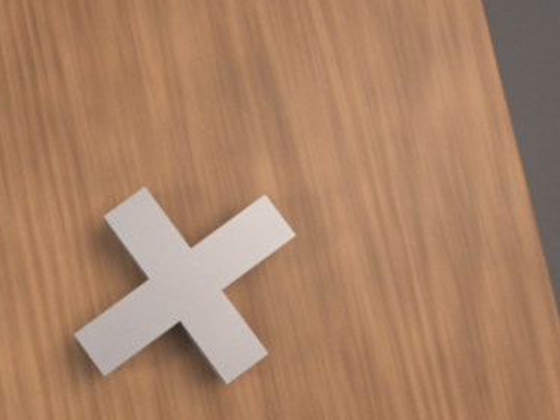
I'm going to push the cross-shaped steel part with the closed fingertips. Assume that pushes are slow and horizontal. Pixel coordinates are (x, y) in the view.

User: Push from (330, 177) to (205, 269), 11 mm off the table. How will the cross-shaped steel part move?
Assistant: It slides along with almost no turn.

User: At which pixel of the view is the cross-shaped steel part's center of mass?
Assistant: (183, 285)

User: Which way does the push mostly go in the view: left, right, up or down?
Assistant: left
